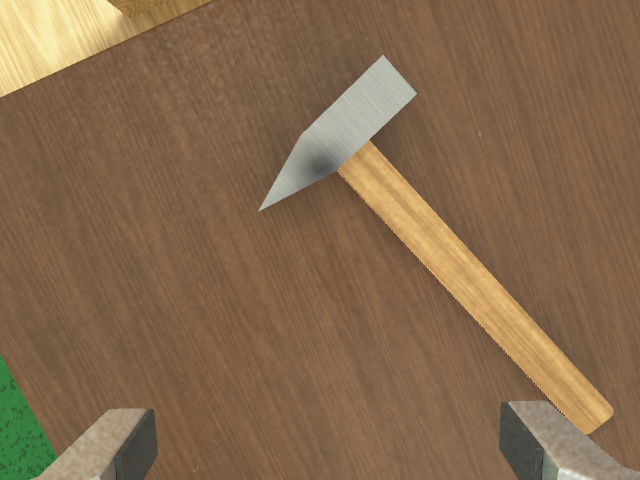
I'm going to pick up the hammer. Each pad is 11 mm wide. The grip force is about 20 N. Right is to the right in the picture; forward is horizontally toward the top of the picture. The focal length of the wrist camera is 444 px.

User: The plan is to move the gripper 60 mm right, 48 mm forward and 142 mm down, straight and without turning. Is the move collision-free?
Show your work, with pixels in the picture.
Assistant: Path of the gripper's tip: [327, 428] to [442, 179]
Height above the table: 175 mm to 33 mm
Nothing is in the way.
Answer: Yes.
